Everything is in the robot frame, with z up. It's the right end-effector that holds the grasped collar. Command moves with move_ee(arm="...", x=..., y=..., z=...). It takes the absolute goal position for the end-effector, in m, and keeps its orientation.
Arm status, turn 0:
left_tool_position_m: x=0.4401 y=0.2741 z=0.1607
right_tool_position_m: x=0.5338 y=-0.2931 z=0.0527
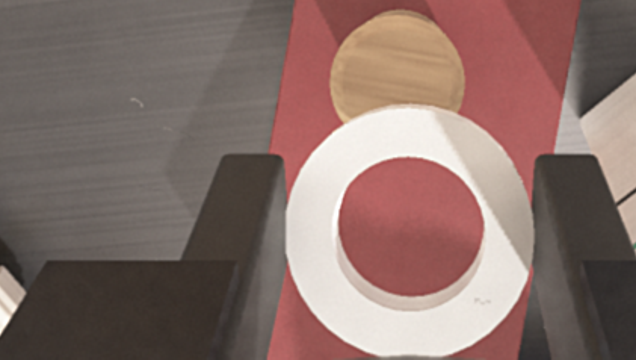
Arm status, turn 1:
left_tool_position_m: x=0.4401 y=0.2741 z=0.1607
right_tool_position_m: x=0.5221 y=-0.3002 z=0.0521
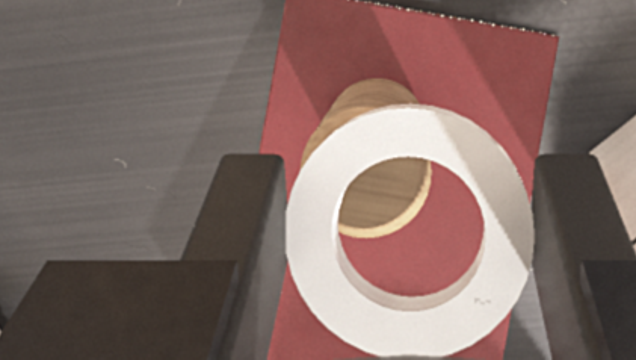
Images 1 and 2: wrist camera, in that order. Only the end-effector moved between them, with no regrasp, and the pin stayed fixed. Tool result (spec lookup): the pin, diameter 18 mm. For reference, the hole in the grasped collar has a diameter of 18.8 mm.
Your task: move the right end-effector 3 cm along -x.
move_ee(arm="right", x=0.4921, y=-0.3002, z=0.0521)
